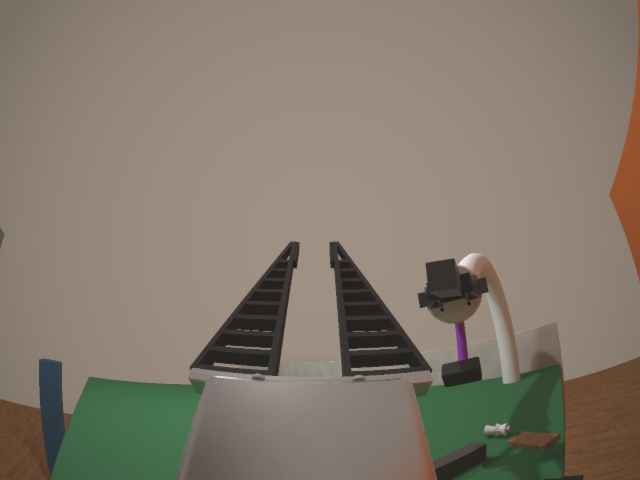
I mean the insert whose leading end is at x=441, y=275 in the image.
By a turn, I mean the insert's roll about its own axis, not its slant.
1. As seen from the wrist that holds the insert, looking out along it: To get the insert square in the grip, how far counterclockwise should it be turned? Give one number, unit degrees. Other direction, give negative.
-6
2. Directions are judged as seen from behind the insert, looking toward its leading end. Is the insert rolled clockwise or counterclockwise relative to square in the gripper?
Counterclockwise
